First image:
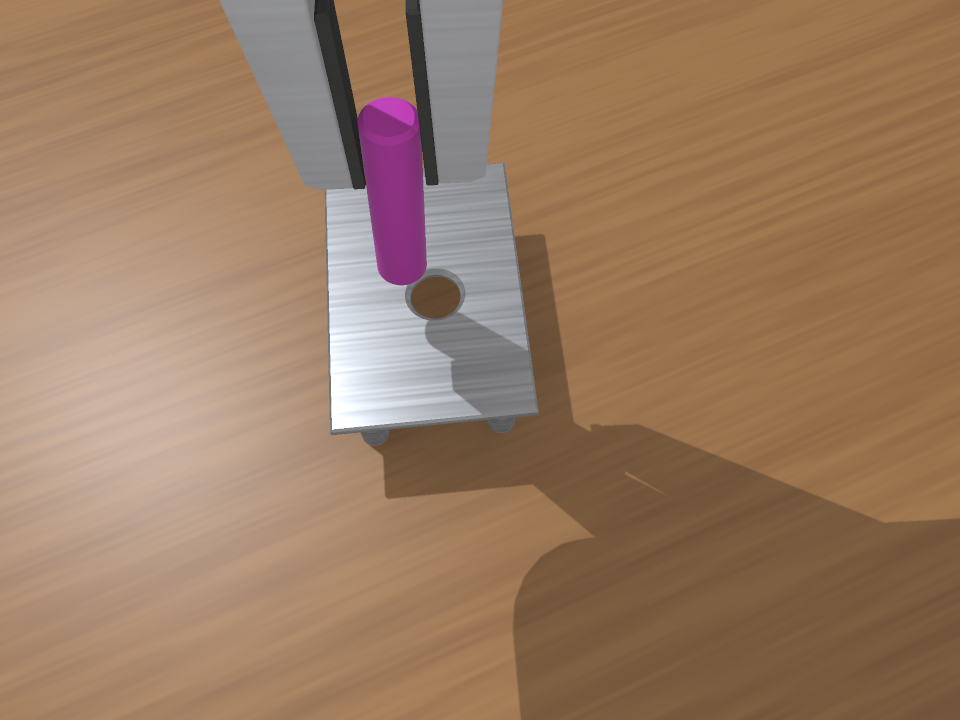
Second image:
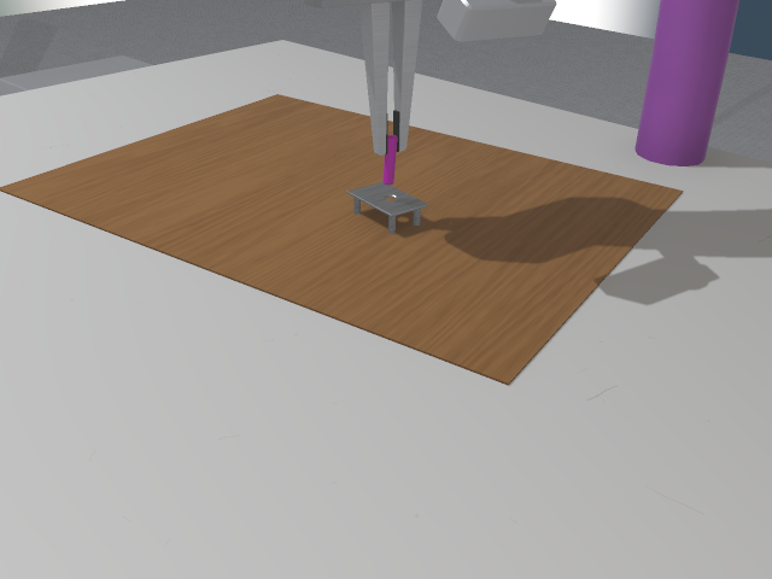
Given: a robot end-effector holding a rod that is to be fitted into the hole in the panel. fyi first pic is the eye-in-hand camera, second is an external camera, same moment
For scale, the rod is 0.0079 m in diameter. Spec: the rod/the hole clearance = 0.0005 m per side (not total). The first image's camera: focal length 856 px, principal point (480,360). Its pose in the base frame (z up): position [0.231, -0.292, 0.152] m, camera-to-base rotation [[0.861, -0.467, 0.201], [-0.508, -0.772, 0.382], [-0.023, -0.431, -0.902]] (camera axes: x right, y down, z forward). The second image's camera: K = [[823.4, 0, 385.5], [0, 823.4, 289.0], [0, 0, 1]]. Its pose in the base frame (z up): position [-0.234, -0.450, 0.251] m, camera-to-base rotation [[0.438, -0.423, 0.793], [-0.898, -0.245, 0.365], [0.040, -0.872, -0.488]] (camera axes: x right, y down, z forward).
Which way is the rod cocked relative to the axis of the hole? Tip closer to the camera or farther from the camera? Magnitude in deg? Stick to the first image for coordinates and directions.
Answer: 1 deg closer
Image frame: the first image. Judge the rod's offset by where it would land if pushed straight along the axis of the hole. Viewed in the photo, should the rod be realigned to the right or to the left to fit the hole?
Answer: Right
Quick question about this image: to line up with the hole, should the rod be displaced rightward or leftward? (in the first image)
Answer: It should be displaced rightward.
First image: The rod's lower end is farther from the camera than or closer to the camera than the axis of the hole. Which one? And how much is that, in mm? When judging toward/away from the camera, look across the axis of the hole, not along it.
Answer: 1.3 mm closer
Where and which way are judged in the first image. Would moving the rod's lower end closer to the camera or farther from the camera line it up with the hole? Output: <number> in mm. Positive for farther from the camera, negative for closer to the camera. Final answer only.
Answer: 1.3
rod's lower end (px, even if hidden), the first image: (402,266)
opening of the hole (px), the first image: (435,294)
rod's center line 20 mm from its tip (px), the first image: (395,187)
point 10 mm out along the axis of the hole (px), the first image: (430,263)
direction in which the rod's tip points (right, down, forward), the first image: [-0.03, 0.45, 0.89]
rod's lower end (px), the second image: (388,183)
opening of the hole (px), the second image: (390,197)
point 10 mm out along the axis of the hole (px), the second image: (391,184)
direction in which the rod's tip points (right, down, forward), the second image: [-0.07, 0.89, 0.44]
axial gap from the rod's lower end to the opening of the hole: 12.5 mm
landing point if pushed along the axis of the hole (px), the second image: (387,199)
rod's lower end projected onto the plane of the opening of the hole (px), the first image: (409,304)
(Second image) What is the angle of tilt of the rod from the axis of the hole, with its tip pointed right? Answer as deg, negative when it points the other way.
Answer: -2
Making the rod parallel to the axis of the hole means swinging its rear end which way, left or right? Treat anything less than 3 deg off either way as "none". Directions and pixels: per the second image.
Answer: none
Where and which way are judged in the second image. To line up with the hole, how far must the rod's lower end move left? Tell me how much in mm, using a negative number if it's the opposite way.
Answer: -2.4
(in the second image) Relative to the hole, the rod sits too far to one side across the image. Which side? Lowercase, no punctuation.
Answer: left
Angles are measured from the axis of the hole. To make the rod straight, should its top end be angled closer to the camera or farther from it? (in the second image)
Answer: It should be angled closer to the camera.
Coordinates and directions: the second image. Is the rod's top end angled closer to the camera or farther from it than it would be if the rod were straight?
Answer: It's angled farther from the camera.
